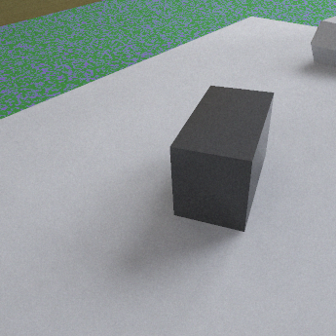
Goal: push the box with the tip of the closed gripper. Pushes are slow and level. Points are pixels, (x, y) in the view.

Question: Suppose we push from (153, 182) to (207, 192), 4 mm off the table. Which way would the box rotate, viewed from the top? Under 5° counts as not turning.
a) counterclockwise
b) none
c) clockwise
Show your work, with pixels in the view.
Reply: In the view, it goes mostly right.
The center of mass is at (225, 151). Projected to the push's height, it's at (224, 176).
The push's line passes below the center of mass.
Pushing right, below the center of mass, turns it counterclockwise.
Answer: a
